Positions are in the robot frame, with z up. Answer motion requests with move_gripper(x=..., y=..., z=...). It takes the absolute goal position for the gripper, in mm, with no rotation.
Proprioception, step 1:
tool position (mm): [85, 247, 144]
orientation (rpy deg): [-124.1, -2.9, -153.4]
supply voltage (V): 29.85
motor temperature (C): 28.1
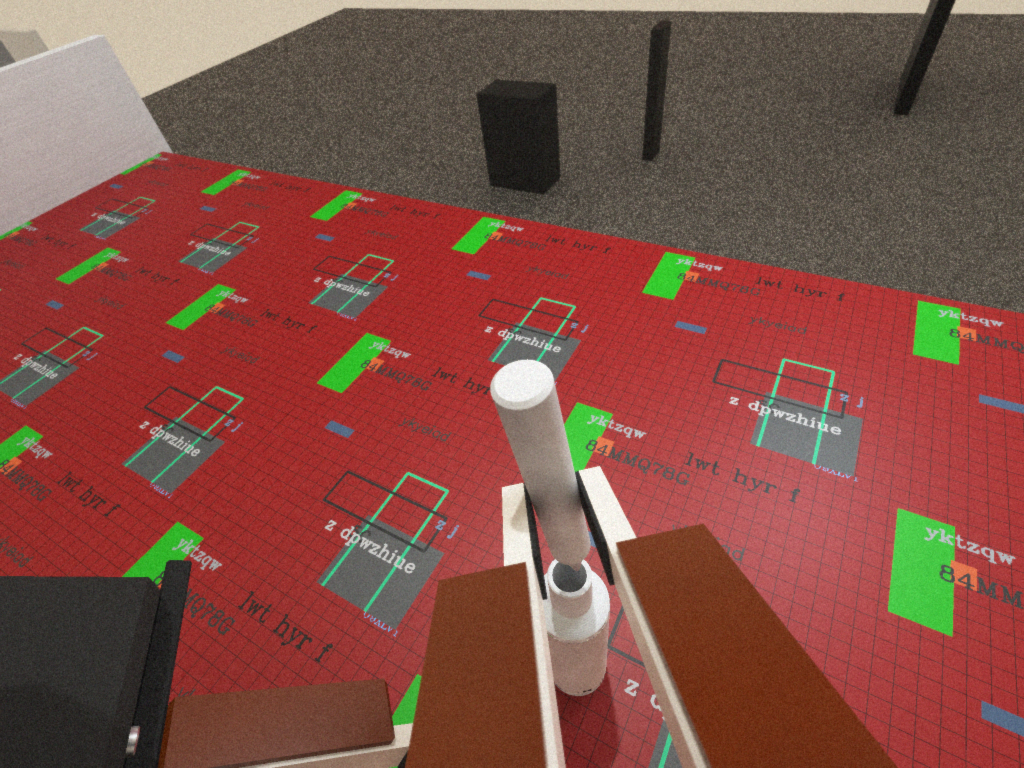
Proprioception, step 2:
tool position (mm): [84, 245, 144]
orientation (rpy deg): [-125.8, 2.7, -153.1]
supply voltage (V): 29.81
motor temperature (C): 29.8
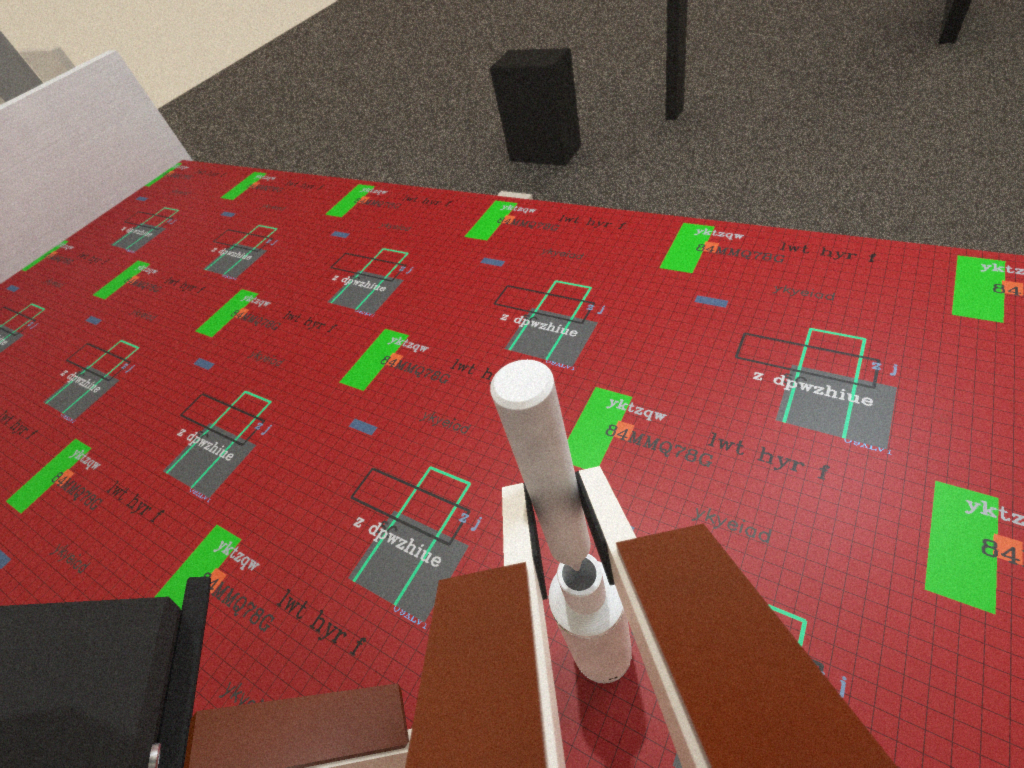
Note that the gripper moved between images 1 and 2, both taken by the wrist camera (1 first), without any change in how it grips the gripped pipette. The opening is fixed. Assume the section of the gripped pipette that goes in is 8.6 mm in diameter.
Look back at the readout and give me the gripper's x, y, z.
[84, 245, 144]
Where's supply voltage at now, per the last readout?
29.81 V
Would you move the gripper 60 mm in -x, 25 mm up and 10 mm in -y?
move_gripper(x=24, y=235, z=169)
